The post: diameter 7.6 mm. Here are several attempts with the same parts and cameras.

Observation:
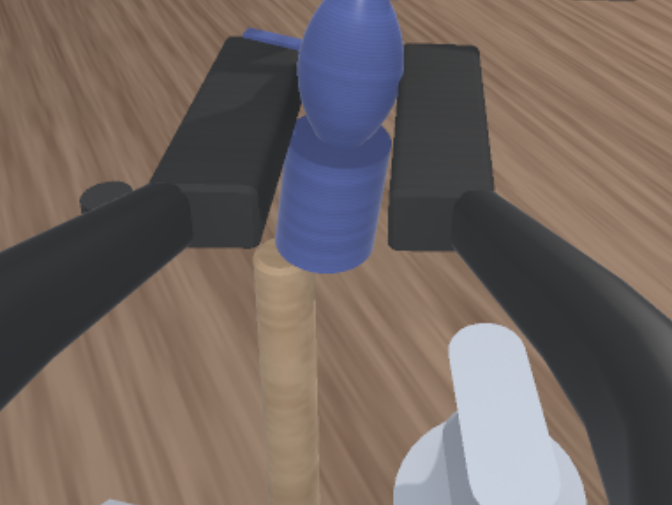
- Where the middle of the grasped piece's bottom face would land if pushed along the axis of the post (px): (324, 250)

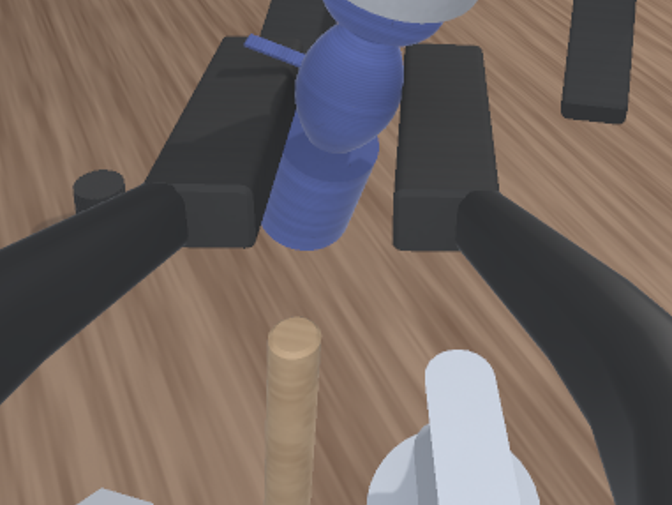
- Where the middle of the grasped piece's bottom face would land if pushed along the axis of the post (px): (298, 319)

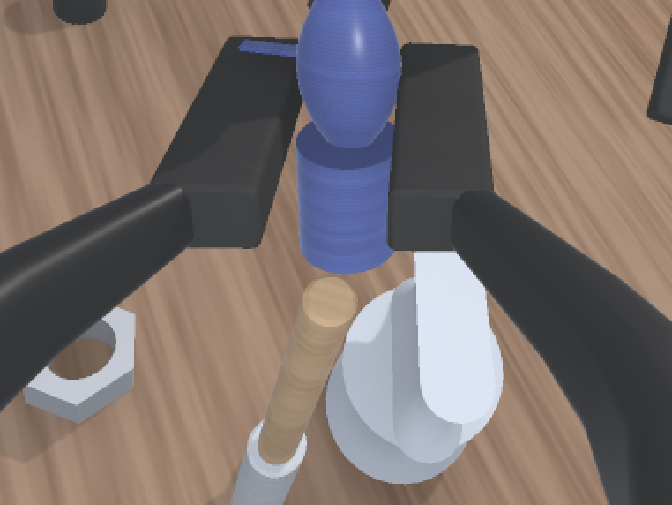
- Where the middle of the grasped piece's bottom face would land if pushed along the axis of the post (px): (333, 287)
